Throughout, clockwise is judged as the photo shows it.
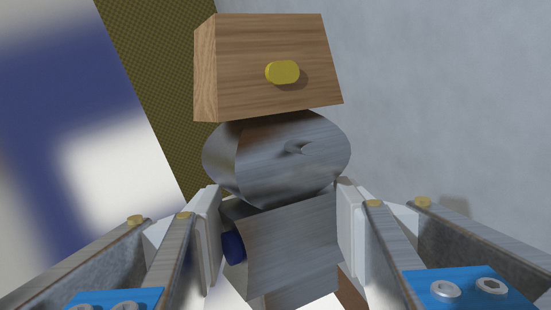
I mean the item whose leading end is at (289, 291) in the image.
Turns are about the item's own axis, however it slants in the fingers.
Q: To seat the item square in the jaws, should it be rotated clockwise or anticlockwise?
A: Clockwise
